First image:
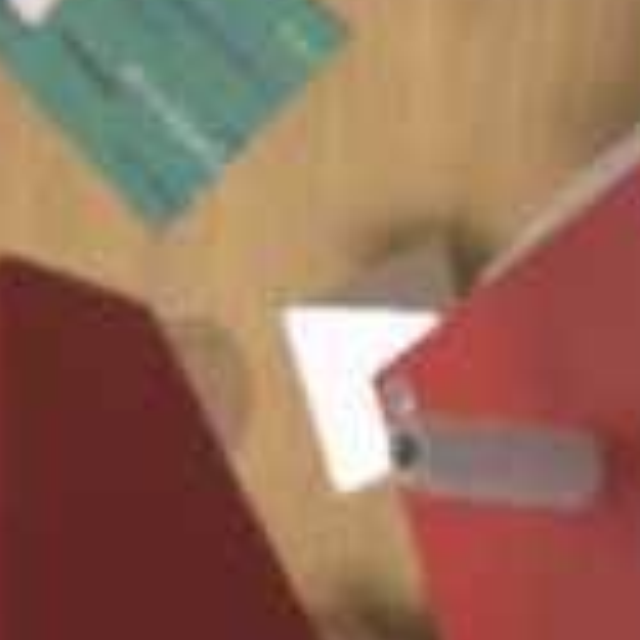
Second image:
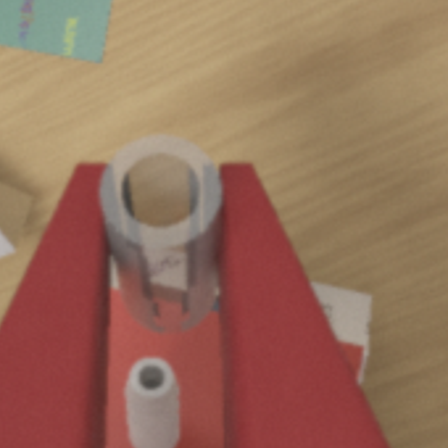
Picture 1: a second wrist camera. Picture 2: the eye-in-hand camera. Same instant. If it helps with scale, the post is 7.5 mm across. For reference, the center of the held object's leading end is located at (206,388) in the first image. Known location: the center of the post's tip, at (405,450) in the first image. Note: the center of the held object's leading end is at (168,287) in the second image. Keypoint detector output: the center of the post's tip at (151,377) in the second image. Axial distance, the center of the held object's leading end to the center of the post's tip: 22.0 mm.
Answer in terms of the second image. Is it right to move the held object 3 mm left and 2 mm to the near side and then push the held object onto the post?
No. Tilt the held object's tail end 11° to the far side, pivoting on its leading end. Then make that move, and push it straight on.
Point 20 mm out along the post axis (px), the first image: (220,430)
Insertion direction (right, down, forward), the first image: [0.88, 0.17, 0.44]
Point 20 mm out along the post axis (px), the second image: (147,310)
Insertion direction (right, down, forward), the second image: [0.03, 0.52, 0.85]
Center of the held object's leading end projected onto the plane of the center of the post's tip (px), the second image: (170,362)
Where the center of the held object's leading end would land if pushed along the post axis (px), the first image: (410,412)
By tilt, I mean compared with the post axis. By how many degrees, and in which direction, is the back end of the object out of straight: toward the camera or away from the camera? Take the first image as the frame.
7°, toward the camera
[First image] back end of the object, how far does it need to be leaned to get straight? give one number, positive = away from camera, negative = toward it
+7°
